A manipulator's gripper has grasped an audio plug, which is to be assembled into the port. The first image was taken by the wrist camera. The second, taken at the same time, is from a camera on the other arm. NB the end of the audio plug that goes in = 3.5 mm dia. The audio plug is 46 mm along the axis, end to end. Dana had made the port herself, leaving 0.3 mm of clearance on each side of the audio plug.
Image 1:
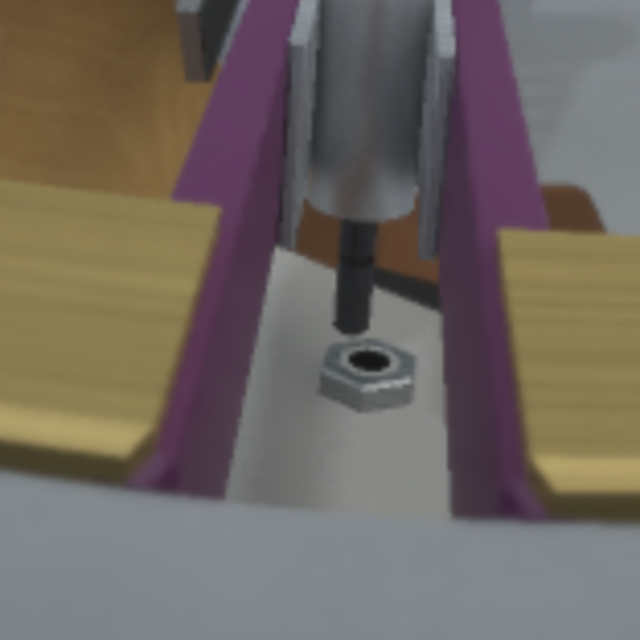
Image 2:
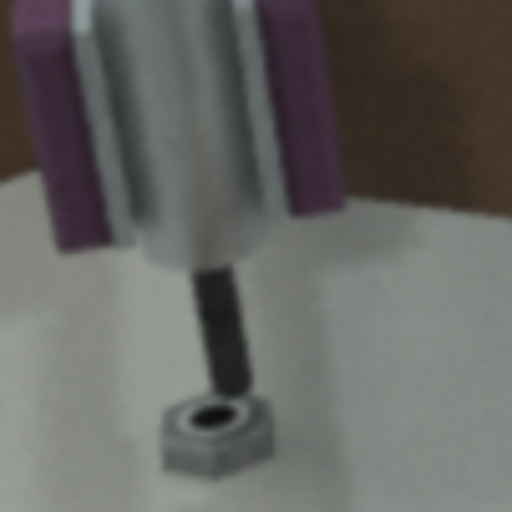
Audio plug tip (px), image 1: (350, 330)
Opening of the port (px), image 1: (369, 361)
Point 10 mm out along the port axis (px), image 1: (376, 271)
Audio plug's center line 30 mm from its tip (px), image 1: (373, 37)
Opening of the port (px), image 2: (213, 417)
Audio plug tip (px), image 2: (233, 392)
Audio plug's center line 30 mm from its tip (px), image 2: (172, 49)
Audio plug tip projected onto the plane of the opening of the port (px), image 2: (238, 420)
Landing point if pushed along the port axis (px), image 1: (349, 353)
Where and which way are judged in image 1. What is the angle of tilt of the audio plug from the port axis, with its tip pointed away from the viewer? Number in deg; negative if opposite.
-2.3
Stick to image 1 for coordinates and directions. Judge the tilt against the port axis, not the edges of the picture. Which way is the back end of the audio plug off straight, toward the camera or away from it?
Away from the camera, by 2.3°.
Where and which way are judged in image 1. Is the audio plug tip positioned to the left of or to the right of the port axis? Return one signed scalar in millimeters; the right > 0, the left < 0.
-2
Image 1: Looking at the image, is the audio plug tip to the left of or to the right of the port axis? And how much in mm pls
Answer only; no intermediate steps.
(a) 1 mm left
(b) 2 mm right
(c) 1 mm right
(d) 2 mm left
d
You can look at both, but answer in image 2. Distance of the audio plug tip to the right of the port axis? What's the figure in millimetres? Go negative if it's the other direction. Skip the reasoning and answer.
2
